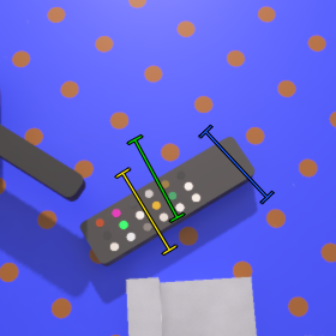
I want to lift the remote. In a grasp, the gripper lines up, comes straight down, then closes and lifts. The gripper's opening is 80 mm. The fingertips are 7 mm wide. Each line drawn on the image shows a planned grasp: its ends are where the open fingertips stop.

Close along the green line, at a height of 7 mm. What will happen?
A finger hits the remote on the way in.
